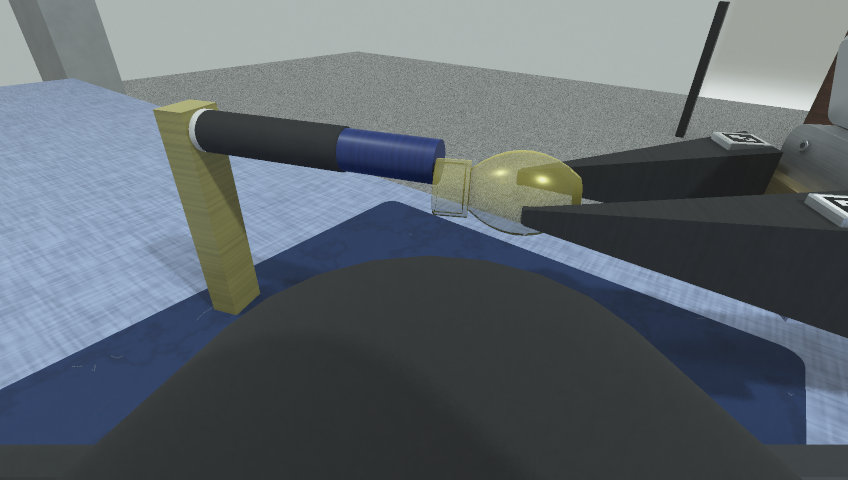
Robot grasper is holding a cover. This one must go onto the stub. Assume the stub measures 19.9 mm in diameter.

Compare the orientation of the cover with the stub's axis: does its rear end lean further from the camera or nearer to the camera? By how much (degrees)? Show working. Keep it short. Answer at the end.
If it were straight, the cover would be seen about 75° from end-on
It's seen about 84° from end-on
Its rear end leans 84 - 75 = 9° further from the camera, so its leading end points nearer to the camera
Answer: Further, 9 deg

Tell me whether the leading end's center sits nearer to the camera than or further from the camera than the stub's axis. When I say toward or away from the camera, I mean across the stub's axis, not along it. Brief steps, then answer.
Leading end at (435, 186), stub at (439, 162)
Gap along the axis ≈ 2.2 mm
Pushed straight on, it lands at (430, 186)
Its miss has a component of 5.3 px nearer to the camera
Scale that way ≈ 0.61 px/mm
Offset = 5.3 / 0.61 = 8.7 mm
Answer: Nearer

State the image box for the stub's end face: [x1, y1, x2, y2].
[432, 139, 445, 185]

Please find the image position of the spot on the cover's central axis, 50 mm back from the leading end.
(557, 196)

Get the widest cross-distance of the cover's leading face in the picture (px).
57 px

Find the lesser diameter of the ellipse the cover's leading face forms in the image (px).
6 px

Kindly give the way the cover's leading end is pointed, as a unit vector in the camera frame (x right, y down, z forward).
[-0.99, -0.09, 0.11]
